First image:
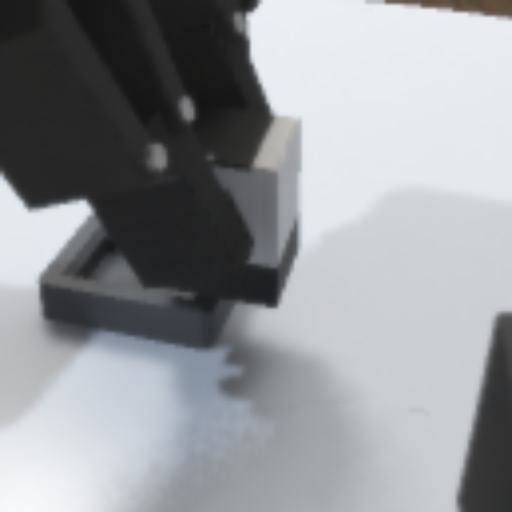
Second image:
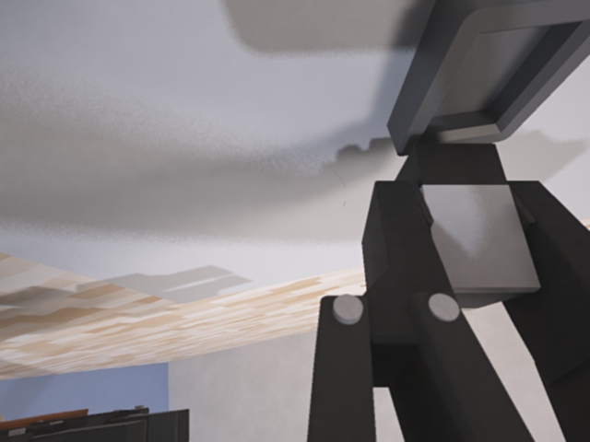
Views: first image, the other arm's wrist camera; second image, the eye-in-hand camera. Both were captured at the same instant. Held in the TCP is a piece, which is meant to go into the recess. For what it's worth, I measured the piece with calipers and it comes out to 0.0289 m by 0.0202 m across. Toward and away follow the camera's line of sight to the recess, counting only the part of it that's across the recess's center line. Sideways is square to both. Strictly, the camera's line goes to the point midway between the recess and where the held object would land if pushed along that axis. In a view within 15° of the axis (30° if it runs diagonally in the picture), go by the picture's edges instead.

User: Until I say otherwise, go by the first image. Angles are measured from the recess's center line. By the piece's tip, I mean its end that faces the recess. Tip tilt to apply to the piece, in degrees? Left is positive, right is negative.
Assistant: +4°

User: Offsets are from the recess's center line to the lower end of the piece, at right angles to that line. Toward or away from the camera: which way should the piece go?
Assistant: Away from the camera

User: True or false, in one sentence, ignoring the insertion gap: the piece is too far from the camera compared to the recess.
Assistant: False, it is not too far from the camera.

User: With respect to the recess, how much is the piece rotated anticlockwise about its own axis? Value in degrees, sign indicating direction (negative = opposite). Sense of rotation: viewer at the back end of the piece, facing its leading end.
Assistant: 0

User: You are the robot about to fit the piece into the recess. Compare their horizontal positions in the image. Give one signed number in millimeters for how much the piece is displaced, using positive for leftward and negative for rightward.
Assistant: -18.7 mm

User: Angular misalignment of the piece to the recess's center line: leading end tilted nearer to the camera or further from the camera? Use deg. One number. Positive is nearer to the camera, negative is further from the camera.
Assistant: -9

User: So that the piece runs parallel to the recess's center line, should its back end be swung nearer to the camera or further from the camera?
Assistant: further

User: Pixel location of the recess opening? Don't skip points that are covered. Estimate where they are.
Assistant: (146, 258)

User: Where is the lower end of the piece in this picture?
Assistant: (226, 269)

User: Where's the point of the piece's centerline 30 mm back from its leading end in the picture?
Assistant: (221, 162)

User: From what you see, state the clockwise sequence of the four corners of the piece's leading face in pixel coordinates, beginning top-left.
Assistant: (182, 233), (295, 253), (274, 308), (156, 286)

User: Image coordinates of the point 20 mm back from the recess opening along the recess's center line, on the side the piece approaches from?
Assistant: (145, 185)

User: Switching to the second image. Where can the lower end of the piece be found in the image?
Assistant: (431, 172)

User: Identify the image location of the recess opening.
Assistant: (492, 93)

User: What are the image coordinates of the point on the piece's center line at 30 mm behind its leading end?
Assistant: (452, 273)

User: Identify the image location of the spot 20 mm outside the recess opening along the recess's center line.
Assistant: (532, 163)

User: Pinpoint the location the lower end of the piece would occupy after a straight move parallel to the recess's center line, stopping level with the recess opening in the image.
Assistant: (424, 154)

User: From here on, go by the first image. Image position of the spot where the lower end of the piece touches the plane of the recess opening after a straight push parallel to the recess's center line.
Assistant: (225, 293)

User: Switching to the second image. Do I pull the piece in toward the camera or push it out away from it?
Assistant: Pull it in toward the camera, 13.0 mm.

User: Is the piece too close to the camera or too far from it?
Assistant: Too far
